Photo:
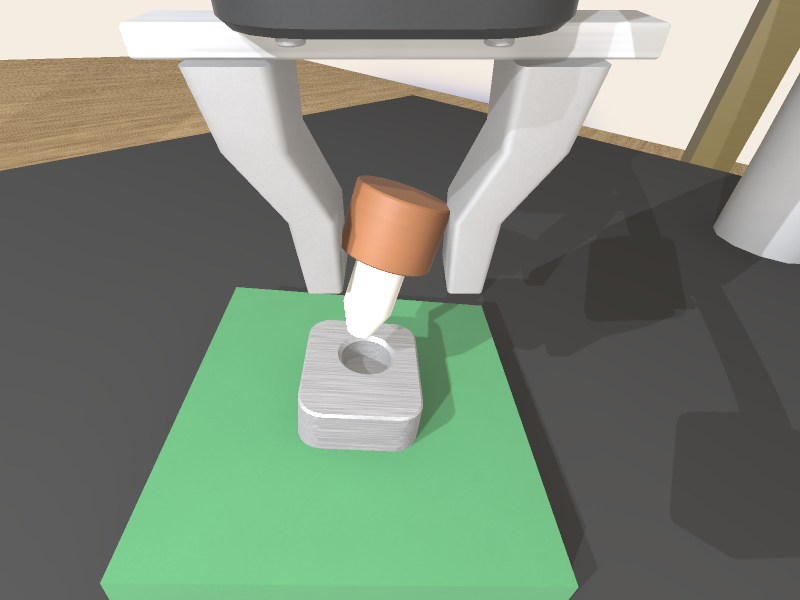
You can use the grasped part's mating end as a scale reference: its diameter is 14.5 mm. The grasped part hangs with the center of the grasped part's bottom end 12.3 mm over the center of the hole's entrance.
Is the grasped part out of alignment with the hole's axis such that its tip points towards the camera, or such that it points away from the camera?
Towards
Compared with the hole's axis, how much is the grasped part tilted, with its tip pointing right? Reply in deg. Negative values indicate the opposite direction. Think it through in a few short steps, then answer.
Tip at (359, 331)
30 mm back along its center line: (389, 240)
If it were straight, that would be at (367, 243)
The difference has a component of 22.0 px right
At about 3.71 px/mm, that's 22.0 / 3.71 = 5.9 mm
Its back end leans asin(5.9 / 30) = 11° that way, so its tip points left
=> -11
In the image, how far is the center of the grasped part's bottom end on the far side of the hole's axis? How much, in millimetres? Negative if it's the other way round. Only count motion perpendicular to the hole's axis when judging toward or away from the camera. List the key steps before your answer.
Tip at (359, 331), hole at (366, 353)
Gap along the axis ≈ 12.3 mm
Pushed straight in, it lands at (356, 361)
Its miss has a component of 8.5 px towards the camera
Scale that way ≈ 2.12 px/mm
Offset = 8.5 / 2.12 = 4.0 mm
=> -4.0
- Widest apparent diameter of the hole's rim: 50 px
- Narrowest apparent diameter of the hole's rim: 33 px
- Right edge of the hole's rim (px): (391, 356)
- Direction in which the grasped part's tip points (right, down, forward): [-0.31, 0.87, 0.38]
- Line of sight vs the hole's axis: 48 degrees
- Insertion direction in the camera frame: [-0.12, 0.81, 0.57]
